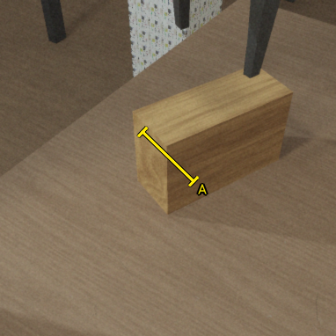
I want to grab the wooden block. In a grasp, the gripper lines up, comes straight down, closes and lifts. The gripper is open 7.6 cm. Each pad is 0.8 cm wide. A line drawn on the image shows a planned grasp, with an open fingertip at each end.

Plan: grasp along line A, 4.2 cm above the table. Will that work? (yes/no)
yes
